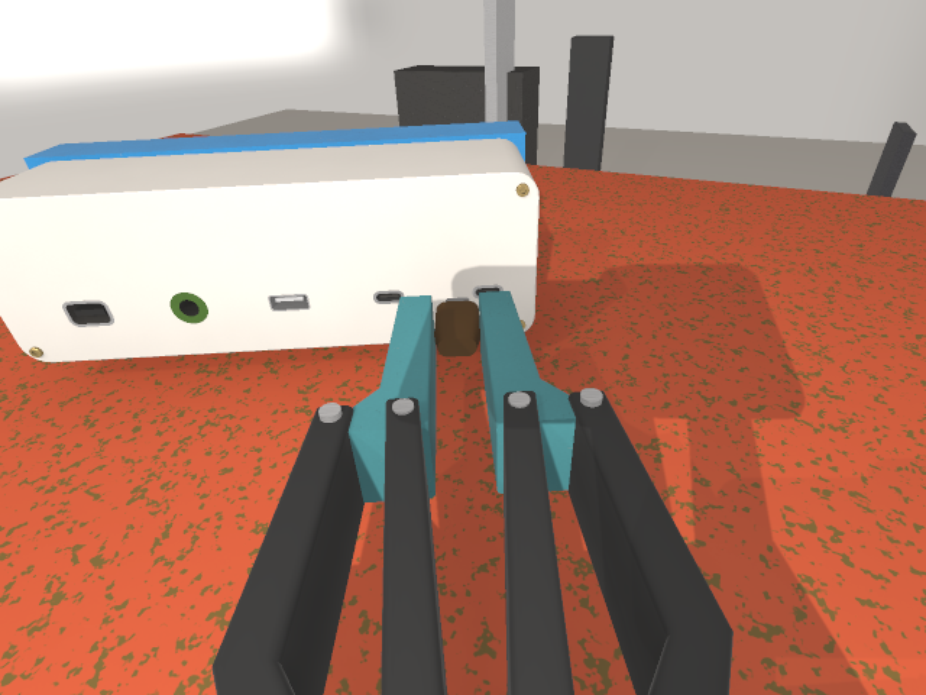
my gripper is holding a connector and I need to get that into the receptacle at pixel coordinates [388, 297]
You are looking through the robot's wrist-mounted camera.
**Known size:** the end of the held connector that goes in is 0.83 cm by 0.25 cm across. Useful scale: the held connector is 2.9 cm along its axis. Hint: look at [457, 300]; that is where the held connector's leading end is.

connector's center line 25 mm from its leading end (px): [457, 339]
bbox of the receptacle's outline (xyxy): [376, 293, 401, 301]
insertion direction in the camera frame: [-0.04, -0.54, 0.84]
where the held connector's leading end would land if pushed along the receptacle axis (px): [457, 292]
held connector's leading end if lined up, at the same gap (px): [387, 305]
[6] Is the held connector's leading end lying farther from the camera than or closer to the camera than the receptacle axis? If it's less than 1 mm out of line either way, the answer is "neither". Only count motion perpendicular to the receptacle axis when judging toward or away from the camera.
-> closer
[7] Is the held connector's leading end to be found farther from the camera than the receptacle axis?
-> no
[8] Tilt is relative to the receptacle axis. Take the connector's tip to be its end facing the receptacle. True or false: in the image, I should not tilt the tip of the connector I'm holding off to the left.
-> False
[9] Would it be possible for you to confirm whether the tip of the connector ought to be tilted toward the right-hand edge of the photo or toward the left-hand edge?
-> It ought to be tilted toward the left-hand edge.
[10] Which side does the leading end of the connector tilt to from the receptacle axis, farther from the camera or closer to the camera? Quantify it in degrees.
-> farther, 1°
